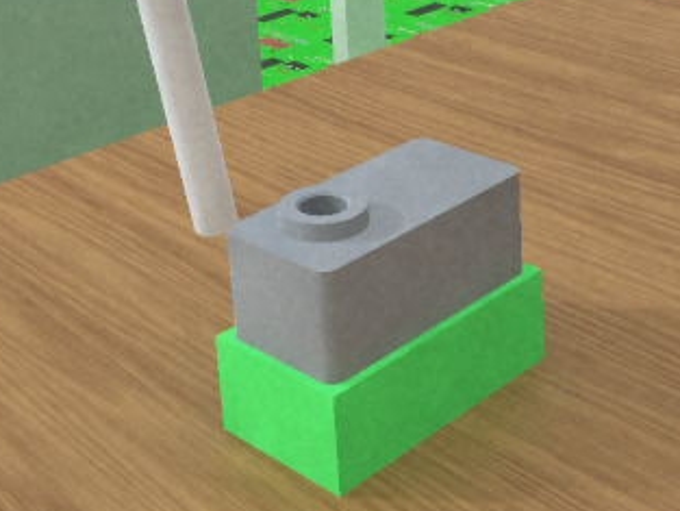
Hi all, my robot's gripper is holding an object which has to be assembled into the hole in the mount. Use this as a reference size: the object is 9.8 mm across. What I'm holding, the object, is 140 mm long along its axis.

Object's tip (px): (216, 223)
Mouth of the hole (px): (323, 203)
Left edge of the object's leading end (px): (194, 227)
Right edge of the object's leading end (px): (238, 219)
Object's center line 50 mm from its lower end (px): (167, 25)
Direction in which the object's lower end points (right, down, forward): [0.19, 0.89, 0.41]
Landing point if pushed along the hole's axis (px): (221, 281)
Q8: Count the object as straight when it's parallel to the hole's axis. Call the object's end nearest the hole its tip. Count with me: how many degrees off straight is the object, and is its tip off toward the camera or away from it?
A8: 10 degrees, away from the camera.
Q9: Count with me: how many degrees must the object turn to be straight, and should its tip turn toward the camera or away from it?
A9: 10 degrees, toward the camera.
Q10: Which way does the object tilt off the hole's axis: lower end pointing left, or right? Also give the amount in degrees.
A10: Right, 7°
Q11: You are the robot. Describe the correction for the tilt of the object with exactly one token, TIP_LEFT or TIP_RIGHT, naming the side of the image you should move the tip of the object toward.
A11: TIP_LEFT
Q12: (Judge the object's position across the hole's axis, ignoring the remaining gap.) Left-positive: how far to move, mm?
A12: -25 mm
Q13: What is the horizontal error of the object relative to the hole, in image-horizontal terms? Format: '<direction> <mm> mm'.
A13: left 25 mm
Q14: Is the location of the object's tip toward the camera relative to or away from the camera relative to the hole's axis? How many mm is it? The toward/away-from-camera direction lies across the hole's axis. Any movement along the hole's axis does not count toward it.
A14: Toward, 36 mm
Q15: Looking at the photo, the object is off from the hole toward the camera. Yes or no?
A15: Yes
